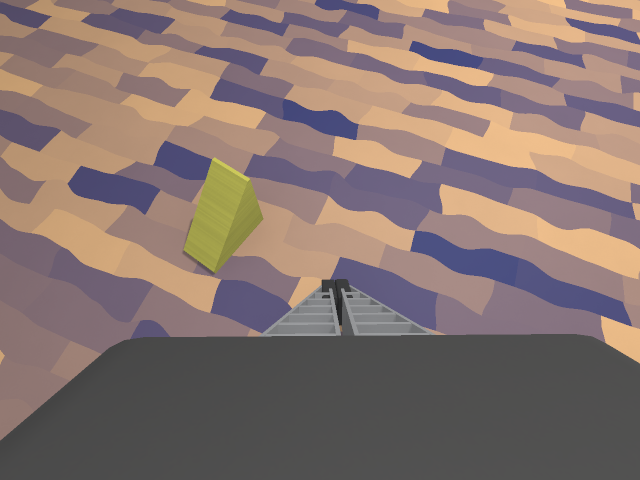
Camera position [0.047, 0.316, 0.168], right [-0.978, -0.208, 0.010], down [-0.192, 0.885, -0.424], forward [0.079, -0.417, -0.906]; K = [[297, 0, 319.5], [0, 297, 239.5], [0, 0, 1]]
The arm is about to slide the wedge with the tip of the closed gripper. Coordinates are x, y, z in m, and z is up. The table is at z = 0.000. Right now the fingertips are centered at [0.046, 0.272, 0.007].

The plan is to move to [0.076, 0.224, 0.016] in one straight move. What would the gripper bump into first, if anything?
Nothing
